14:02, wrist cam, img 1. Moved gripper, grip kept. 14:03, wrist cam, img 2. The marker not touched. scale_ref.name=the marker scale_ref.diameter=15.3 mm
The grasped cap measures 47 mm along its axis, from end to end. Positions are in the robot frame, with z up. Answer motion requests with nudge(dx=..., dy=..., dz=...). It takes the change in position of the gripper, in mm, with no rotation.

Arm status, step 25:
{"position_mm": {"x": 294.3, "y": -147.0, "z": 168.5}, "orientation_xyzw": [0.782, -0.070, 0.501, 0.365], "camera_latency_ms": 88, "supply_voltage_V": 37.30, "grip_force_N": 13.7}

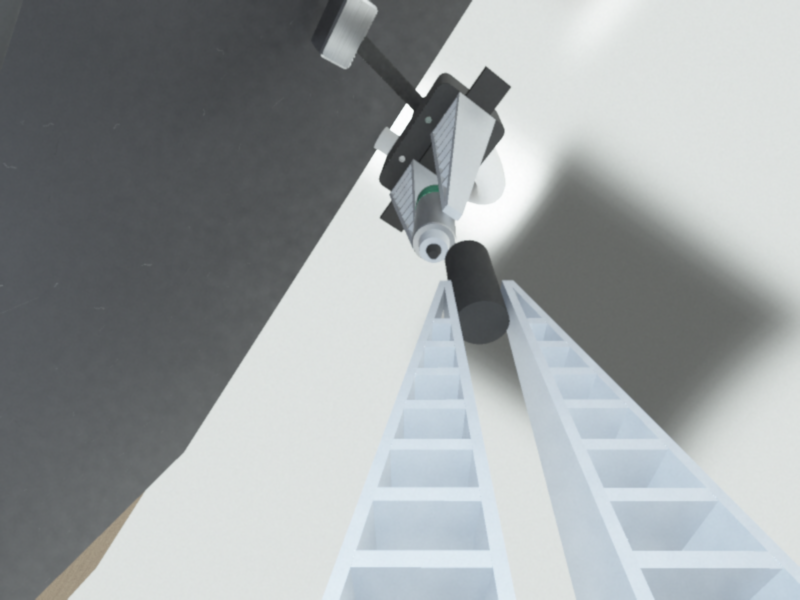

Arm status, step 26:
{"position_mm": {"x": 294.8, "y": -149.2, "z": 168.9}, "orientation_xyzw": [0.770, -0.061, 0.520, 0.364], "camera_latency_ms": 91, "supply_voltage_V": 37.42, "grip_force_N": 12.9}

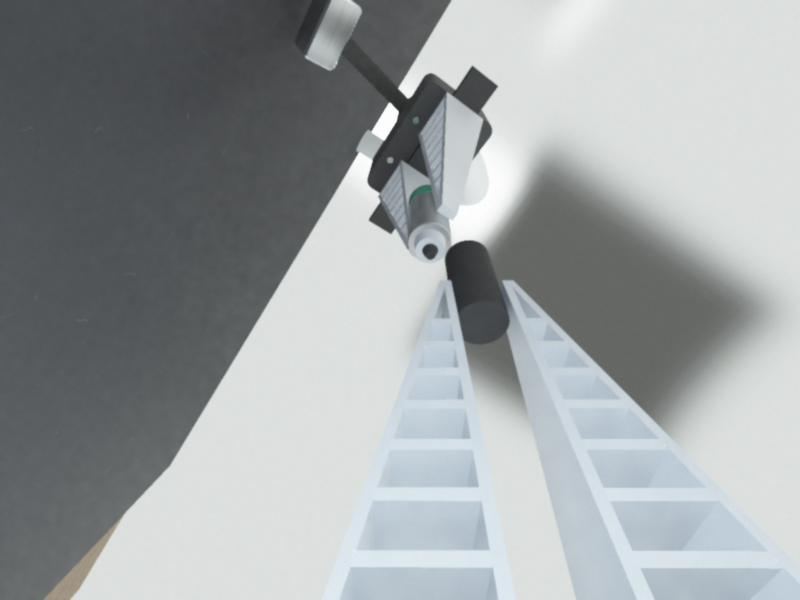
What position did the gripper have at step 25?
{"x": 294.3, "y": -147.0, "z": 168.5}
